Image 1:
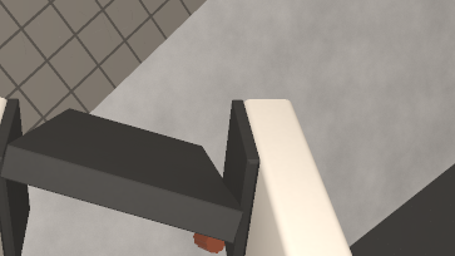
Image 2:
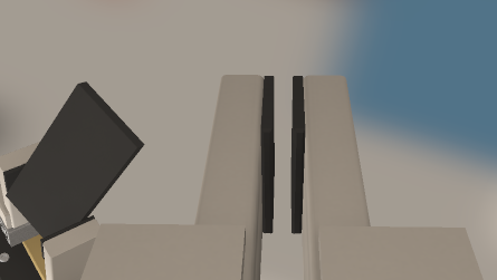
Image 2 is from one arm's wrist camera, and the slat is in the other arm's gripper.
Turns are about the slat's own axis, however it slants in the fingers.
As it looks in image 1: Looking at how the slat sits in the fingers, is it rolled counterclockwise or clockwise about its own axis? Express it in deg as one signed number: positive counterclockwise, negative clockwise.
-15
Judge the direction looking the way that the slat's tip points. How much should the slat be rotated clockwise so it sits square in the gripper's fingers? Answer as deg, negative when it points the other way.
-15
